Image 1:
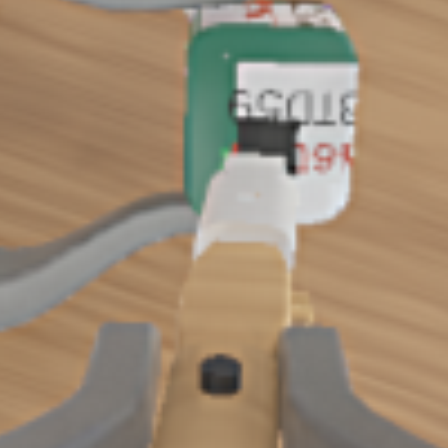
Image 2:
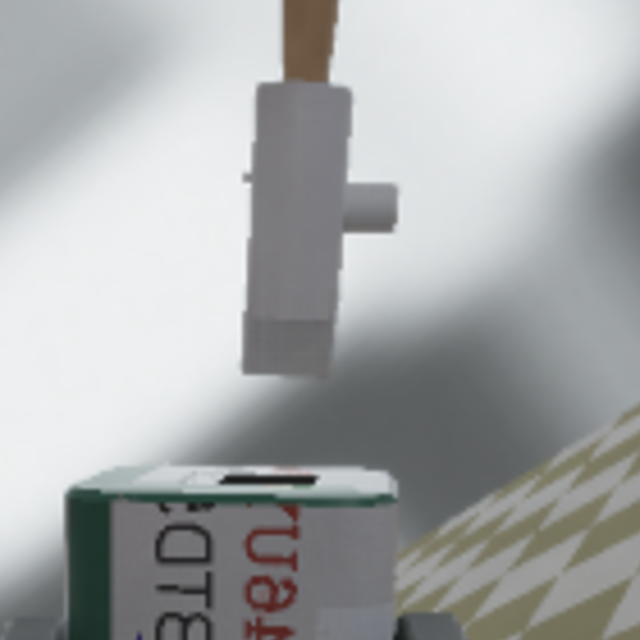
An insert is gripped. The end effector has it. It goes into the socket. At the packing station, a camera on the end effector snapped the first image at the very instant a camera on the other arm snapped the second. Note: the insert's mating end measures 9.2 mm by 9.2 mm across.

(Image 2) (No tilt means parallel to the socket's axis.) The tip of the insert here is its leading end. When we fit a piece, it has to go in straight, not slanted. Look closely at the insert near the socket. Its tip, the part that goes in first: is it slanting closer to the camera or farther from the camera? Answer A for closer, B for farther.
B
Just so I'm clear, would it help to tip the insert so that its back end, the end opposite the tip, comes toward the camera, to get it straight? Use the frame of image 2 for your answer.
No
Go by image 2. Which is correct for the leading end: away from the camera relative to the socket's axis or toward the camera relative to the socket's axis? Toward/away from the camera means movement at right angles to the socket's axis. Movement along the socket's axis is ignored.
Toward
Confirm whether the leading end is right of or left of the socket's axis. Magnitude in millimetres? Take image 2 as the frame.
Right, 2 mm
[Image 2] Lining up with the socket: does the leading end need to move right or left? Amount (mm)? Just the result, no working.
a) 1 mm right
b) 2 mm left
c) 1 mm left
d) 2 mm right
b
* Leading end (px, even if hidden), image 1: (254, 181)
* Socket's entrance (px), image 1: (267, 147)
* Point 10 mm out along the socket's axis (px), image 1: (270, 165)
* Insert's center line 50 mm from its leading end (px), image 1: (232, 331)
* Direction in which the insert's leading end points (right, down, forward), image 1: [0.08, -0.44, 0.90]
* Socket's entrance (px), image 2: (269, 479)
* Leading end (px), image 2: (288, 371)
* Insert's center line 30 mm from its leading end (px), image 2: (306, 67)
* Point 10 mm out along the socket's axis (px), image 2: (270, 388)
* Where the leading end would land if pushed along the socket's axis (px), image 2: (286, 482)
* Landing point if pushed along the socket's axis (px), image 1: (252, 159)
